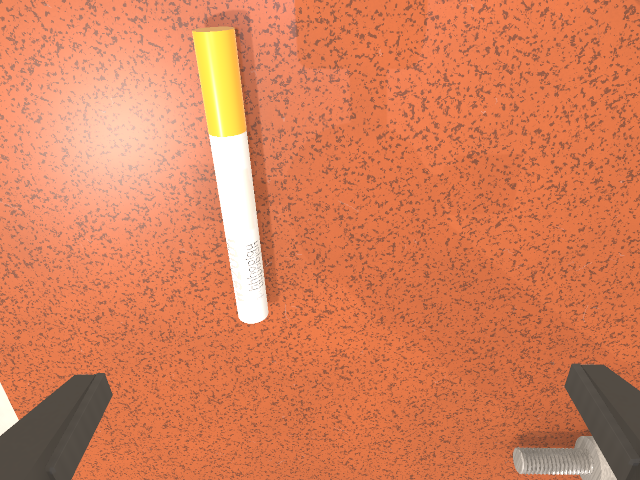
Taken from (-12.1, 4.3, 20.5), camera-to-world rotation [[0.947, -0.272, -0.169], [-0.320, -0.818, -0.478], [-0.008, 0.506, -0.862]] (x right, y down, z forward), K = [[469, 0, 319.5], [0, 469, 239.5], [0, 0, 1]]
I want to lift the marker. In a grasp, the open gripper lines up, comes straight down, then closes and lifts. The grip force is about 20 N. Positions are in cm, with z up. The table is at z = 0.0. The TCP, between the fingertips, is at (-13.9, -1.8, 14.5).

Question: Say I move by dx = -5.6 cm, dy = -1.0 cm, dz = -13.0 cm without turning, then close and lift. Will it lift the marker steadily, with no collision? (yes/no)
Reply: no
